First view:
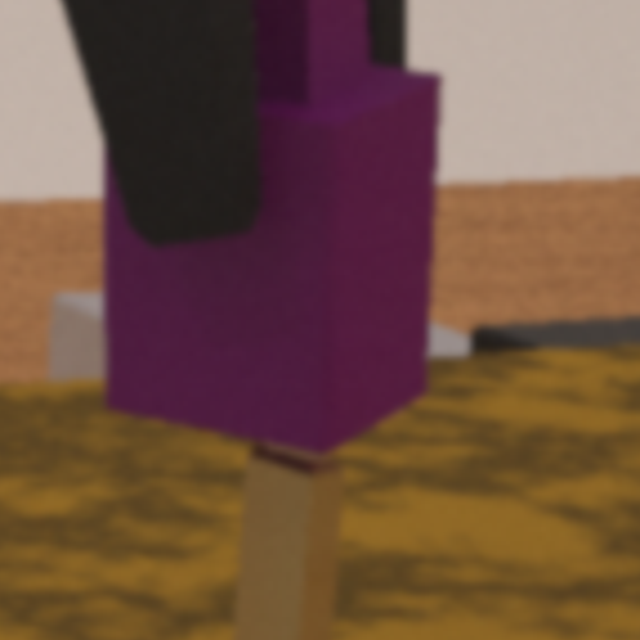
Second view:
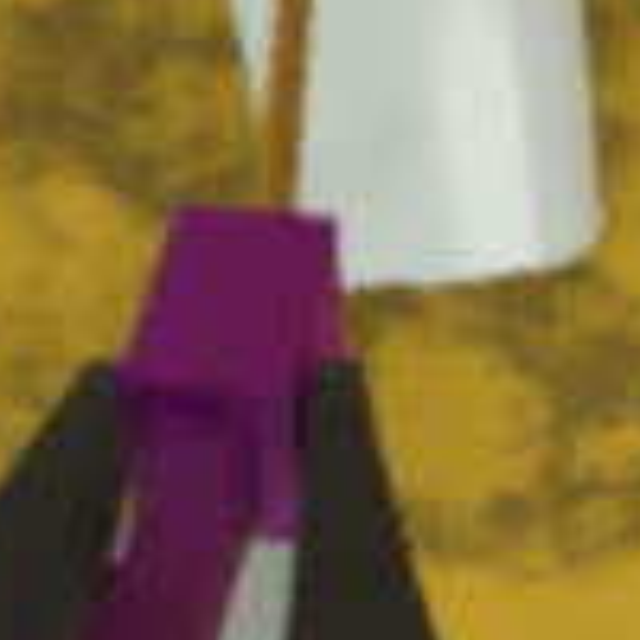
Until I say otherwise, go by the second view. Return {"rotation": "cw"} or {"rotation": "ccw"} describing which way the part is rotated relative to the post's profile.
{"rotation": "ccw"}
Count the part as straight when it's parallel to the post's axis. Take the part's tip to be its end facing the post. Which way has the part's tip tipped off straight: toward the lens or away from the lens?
Toward the lens, by 2°.
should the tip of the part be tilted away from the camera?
yes
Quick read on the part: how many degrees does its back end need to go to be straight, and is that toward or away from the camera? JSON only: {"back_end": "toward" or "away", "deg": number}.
{"back_end": "toward", "deg": 2}
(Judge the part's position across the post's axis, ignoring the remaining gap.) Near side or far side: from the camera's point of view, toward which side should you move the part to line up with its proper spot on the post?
Far side
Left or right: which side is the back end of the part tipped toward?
Left
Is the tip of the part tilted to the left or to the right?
The tip is tilted to the right.
